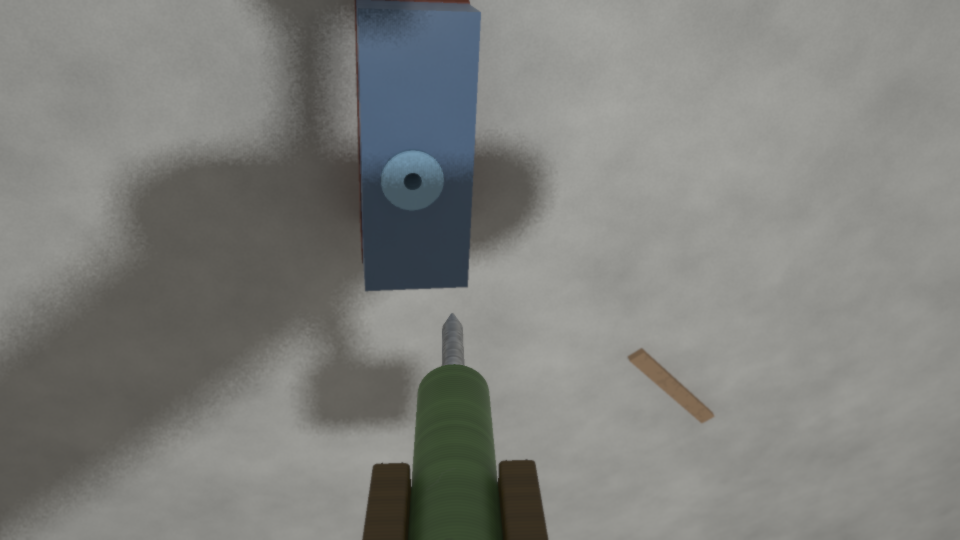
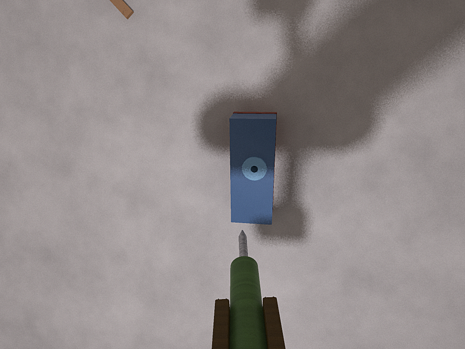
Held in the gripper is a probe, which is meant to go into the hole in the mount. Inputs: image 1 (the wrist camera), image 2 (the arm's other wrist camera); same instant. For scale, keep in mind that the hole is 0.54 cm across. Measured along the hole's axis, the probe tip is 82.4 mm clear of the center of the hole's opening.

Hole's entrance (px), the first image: [412, 181]
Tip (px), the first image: [452, 314]
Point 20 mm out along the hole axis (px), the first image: [419, 206]
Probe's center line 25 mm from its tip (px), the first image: [453, 387]
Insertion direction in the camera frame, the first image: [-0.18, -0.45, 0.88]
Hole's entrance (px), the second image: [254, 169]
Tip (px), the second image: [242, 230]
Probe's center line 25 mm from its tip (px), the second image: [244, 264]
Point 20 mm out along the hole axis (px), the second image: [252, 179]
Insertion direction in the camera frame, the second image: [0.14, -0.36, 0.92]
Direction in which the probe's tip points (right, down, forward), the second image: [0.00, -0.39, 0.92]
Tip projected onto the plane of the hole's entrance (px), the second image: [254, 171]
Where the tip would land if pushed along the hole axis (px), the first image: [412, 175]
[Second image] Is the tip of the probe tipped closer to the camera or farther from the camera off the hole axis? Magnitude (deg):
0°
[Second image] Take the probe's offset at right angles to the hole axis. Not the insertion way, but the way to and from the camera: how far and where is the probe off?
2 mm too far from the camera
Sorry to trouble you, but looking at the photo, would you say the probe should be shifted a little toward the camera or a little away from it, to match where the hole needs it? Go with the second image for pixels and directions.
toward
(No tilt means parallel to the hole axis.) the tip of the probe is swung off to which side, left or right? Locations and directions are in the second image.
left
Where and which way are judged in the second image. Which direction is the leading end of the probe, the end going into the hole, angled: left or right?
left
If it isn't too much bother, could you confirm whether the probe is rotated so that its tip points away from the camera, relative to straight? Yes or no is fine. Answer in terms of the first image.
Yes
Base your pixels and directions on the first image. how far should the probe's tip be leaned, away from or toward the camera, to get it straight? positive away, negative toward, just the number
-4°
